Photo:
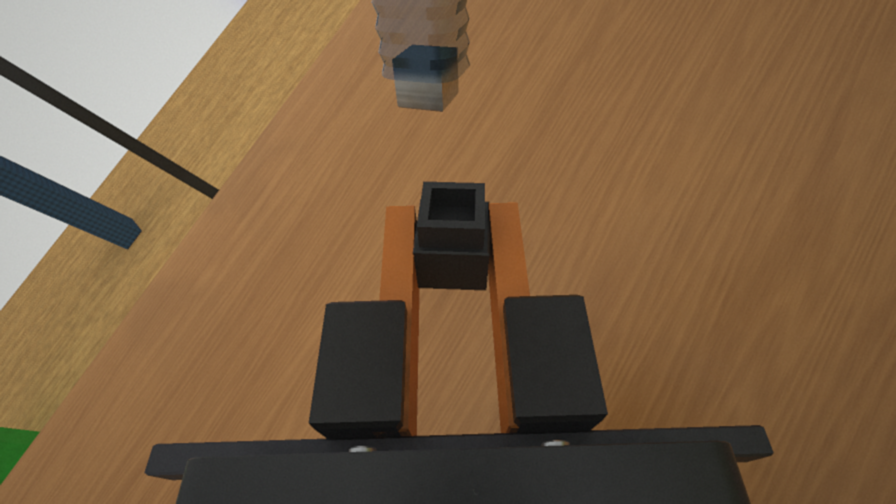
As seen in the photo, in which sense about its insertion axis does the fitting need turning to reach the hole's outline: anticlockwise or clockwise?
anticlockwise
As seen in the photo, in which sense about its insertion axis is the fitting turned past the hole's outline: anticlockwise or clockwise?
clockwise
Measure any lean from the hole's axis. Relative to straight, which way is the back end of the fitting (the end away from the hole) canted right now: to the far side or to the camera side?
Far side
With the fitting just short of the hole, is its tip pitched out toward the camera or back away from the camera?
Out toward the camera
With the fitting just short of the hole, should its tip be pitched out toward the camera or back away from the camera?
Back away from the camera
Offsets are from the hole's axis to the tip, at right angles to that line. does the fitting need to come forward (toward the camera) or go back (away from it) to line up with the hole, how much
forward, 5.0 mm
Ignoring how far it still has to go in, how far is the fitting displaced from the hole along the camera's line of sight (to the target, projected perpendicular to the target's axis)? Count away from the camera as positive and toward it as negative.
+5.0 mm
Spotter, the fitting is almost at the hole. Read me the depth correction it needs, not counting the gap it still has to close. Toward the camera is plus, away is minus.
+5.0 mm
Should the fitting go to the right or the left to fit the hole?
It should go to the right.
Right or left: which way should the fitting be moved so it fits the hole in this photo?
right
